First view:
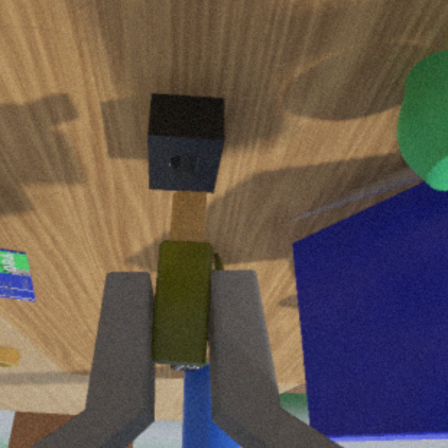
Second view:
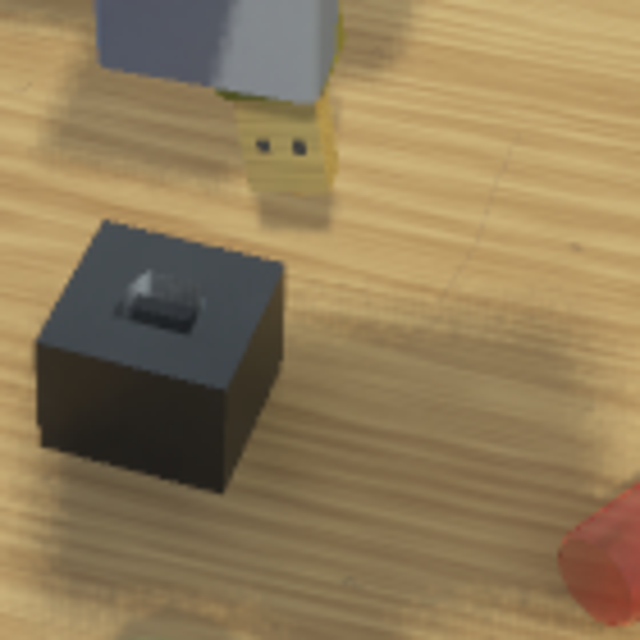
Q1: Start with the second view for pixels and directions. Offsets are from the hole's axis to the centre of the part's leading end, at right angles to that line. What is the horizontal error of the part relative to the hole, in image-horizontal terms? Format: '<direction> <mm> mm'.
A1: right 13.4 mm

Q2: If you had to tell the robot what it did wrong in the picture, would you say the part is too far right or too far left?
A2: I'd say it's too far right.

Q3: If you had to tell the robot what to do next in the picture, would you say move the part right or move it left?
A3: I'd say move it left.

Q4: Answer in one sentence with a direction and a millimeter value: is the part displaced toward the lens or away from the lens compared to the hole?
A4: It is displaced 5.6 mm toward the lens.

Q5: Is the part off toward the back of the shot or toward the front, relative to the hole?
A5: Toward the front

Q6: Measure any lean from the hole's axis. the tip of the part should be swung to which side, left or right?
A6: left
